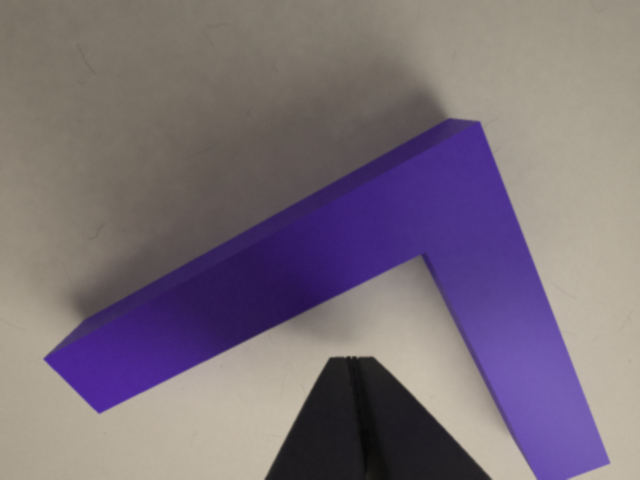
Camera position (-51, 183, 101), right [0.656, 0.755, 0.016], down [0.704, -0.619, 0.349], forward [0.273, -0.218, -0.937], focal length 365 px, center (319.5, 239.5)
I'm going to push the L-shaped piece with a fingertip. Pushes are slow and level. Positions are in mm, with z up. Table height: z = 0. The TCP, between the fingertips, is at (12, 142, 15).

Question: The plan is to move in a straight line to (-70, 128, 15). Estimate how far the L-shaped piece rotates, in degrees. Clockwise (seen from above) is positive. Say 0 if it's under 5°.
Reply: 30

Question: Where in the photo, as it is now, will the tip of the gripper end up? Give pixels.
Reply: (88, 200)
